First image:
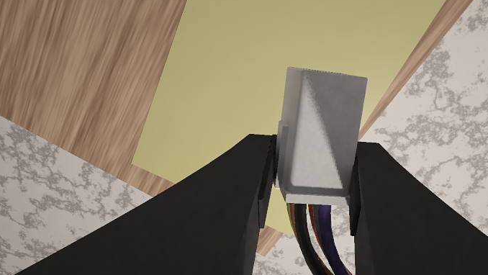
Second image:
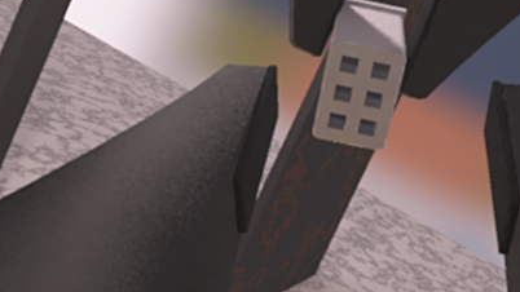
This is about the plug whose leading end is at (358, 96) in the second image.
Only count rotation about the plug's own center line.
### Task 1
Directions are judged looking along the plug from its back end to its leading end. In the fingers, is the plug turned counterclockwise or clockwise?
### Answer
Clockwise
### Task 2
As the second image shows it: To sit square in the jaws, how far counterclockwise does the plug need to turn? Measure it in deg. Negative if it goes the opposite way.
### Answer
-14
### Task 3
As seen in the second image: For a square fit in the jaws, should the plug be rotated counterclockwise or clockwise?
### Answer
Clockwise
